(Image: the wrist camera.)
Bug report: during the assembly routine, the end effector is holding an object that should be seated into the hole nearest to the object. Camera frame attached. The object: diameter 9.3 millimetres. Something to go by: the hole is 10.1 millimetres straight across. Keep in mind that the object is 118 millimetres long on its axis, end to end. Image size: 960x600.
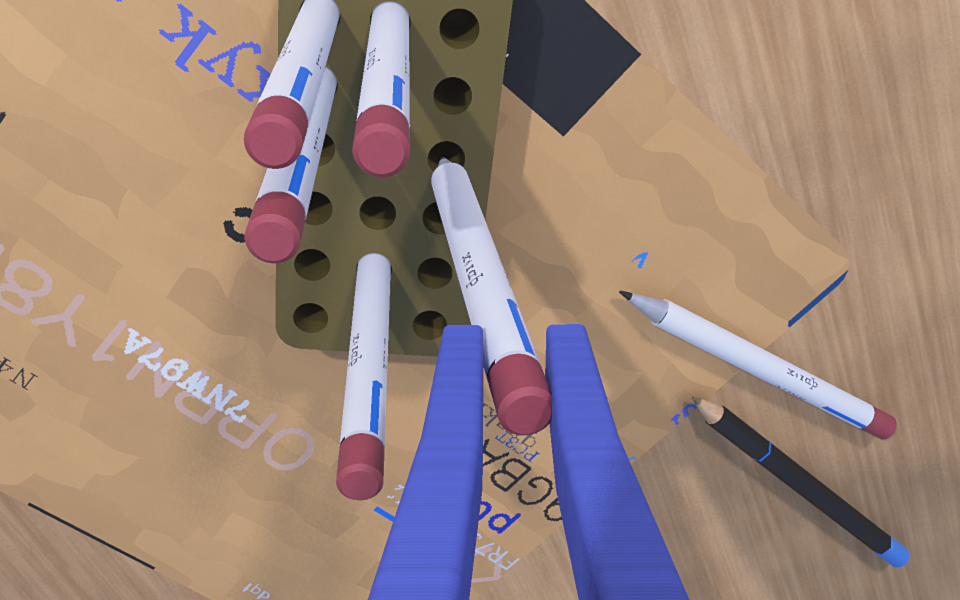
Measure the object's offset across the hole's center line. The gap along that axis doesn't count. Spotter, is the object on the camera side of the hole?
Yes
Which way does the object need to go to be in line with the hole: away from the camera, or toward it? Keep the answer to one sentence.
It needs to go away from the camera.
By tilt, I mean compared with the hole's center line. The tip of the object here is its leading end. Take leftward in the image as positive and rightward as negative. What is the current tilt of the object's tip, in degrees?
5°
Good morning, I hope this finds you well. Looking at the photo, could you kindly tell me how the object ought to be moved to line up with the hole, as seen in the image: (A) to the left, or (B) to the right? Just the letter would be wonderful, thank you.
B
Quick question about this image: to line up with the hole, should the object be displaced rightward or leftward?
It should be displaced rightward.
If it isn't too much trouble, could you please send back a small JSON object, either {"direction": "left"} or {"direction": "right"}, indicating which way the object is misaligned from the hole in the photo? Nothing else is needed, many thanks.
{"direction": "left"}
